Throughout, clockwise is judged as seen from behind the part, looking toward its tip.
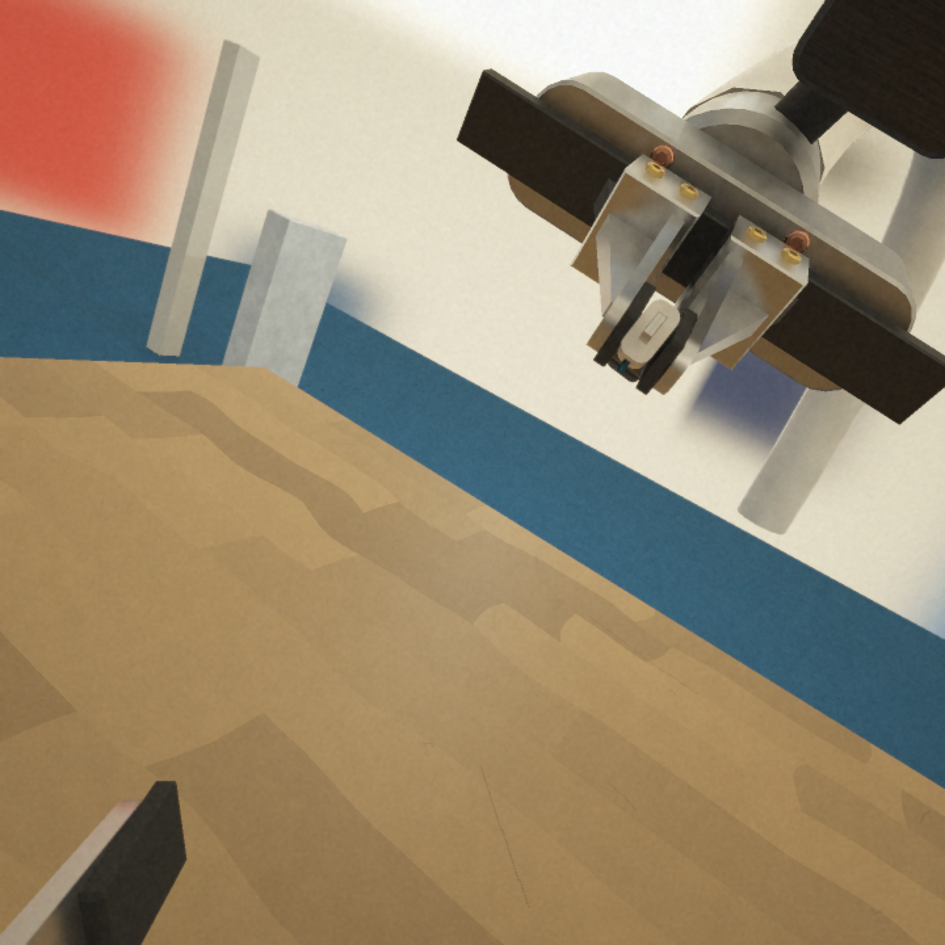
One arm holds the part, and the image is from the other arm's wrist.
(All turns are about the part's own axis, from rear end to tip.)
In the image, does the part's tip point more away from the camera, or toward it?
Toward
